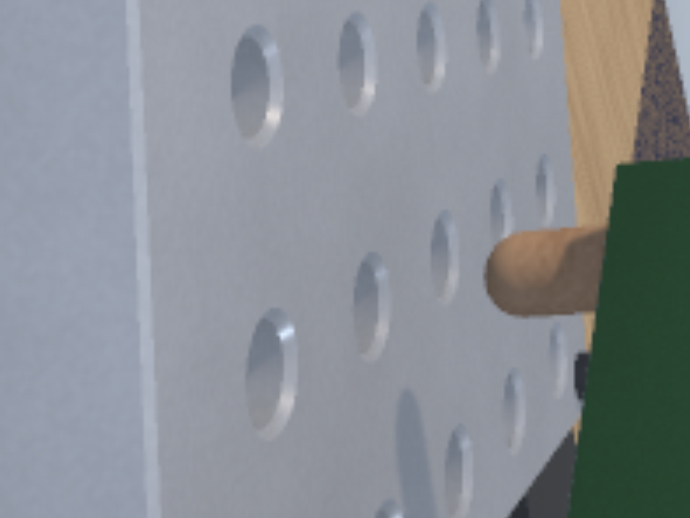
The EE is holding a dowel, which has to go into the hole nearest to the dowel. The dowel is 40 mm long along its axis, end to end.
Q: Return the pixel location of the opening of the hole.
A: [372, 306]
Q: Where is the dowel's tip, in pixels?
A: [486, 277]
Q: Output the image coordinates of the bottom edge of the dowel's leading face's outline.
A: [486, 296]
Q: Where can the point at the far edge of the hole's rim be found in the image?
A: [387, 305]
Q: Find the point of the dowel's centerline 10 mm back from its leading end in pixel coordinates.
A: [592, 269]
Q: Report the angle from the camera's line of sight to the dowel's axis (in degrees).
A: 74
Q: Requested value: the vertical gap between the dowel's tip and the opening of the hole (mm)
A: 10
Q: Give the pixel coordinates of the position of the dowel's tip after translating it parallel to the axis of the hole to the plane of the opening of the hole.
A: [385, 284]
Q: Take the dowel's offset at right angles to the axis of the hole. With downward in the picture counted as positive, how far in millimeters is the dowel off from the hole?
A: -2 mm
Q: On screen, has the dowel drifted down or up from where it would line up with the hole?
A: Up
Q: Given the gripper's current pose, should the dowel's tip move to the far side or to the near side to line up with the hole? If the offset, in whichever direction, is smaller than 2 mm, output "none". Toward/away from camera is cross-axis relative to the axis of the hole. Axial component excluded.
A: Near side
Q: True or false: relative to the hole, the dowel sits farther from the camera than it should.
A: True
